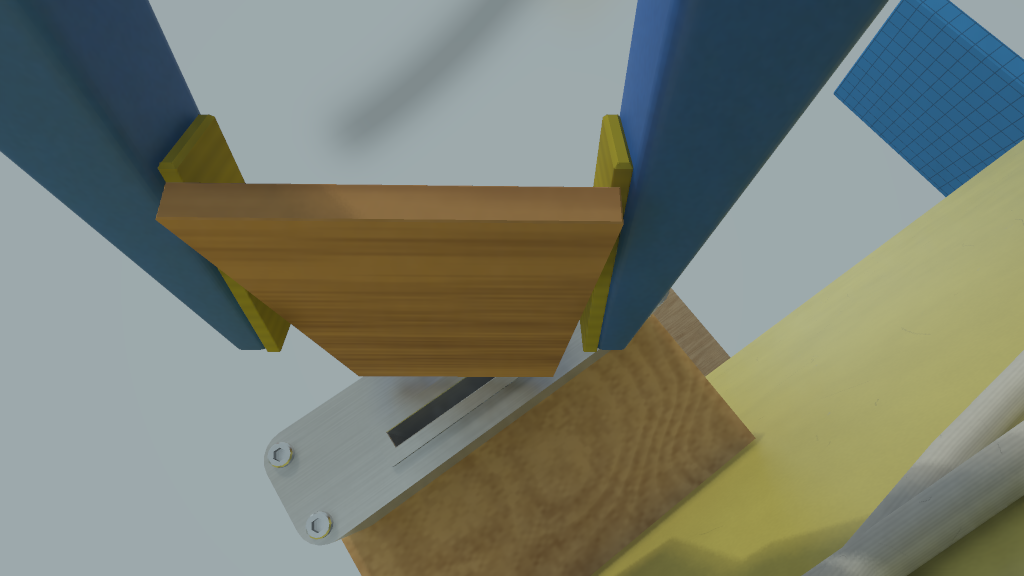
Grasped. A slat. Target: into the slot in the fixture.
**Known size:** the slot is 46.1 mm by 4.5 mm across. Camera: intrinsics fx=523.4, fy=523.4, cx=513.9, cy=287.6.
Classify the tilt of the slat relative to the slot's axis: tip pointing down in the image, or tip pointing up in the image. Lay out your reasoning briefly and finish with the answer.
Tip at (456, 368)
50 mm back along its center line: (429, 296)
If it were straight, that would be at (423, 307)
The difference has a component of 11.1 px up in the image
At about 6.46 px/mm, that's 11.1 / 6.46 = 1.7 mm
Its tail end leans asin(1.7 / 50) = 2° that way, so its tip points down in the image
So: Down

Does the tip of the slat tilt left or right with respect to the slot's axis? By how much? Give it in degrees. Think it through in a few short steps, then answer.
Tip at (456, 368)
50 mm back along its center line: (429, 296)
If it were straight, that would be at (423, 307)
The difference has a component of 4.9 px right
At about 6.76 px/mm, that's 4.9 / 6.76 = 0.7 mm
Its tail end leans asin(0.7 / 50) = 1° that way, so its tip points left
So: 1 degree left

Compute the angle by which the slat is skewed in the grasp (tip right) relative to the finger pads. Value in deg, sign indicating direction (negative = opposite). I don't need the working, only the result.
-1

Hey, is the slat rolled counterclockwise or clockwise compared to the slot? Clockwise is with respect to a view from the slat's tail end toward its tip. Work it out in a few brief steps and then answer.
Across its tip, its midline runs from (359, 367) to (552, 368)
Matched to the slot, that would run from (372, 425) to (534, 315)
So it's rolled about 35° clockwise
So: Clockwise

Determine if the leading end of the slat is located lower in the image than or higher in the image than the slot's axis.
Higher

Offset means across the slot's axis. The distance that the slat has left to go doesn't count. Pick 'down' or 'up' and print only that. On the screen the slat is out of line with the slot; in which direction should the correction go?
down

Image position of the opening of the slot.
(465, 388)

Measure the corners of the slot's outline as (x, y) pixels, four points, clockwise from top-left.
(387, 432), (529, 333), (538, 346), (396, 446)

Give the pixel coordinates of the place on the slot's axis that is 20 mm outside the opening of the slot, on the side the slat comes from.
(457, 375)

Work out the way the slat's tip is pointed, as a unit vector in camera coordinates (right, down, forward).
[-0.02, 0.36, 0.93]

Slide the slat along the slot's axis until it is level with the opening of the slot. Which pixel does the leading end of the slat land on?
(463, 380)
